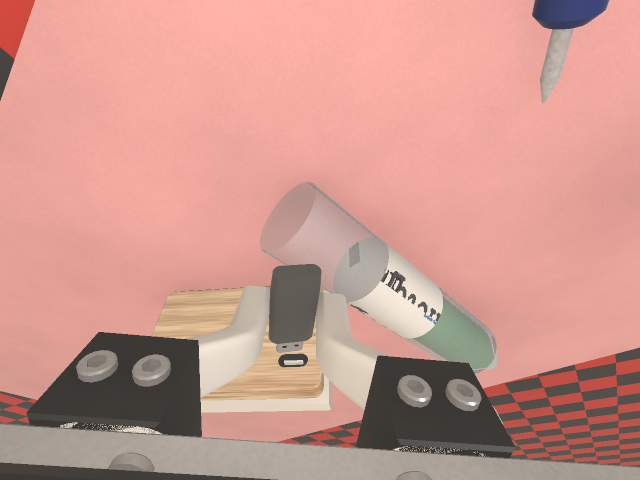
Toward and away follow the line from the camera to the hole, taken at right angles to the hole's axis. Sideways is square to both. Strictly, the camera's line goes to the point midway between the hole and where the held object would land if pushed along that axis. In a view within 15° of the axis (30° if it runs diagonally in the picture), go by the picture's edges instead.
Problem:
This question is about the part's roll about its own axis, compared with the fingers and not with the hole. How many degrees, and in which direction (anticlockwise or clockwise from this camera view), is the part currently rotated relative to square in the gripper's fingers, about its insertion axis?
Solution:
13°, anticlockwise
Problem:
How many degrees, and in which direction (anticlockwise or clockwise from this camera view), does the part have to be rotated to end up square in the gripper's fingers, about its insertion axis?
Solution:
13°, clockwise
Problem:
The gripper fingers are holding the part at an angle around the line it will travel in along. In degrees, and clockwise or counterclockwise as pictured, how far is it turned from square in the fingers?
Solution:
13 degrees, counterclockwise
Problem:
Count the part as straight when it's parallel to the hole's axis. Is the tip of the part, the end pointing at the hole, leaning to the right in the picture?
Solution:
No
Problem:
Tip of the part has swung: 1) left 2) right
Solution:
1
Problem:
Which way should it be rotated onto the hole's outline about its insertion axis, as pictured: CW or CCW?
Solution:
CW
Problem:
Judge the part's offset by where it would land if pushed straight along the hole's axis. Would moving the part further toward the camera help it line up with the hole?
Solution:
No
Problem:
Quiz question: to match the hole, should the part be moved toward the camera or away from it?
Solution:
Away from it
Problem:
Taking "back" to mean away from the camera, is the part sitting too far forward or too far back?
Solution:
too far forward
